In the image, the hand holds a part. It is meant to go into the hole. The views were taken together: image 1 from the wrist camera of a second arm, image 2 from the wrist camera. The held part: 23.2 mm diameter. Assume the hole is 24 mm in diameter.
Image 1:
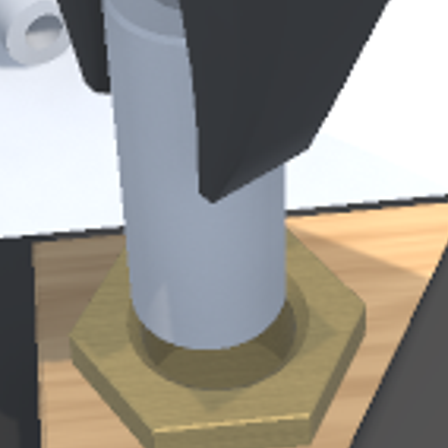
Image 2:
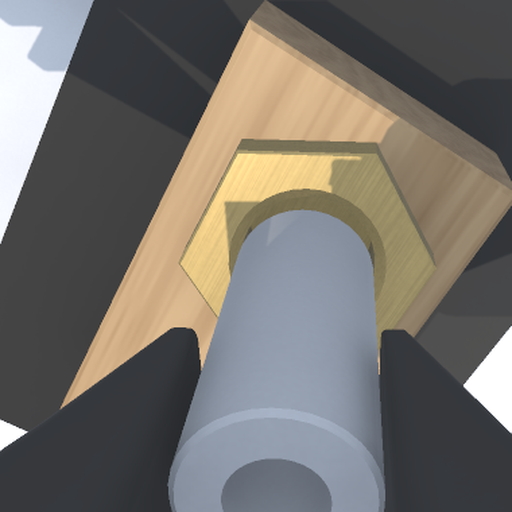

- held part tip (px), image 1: (208, 288)
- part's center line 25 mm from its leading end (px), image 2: (295, 348)
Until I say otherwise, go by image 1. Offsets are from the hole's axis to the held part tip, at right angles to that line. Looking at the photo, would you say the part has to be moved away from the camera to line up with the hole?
Yes
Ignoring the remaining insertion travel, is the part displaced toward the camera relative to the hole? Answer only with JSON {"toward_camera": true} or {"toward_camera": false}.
{"toward_camera": true}
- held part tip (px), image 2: (304, 277)
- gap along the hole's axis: 0.79 cm
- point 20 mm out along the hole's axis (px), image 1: (213, 228)
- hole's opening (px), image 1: (217, 317)
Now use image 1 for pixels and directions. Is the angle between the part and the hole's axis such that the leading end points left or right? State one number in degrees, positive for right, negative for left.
0
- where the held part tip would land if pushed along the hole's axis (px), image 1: (210, 322)
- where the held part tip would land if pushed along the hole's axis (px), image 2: (307, 259)
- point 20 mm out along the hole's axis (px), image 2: (301, 317)
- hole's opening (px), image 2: (307, 266)
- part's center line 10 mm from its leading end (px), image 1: (206, 243)
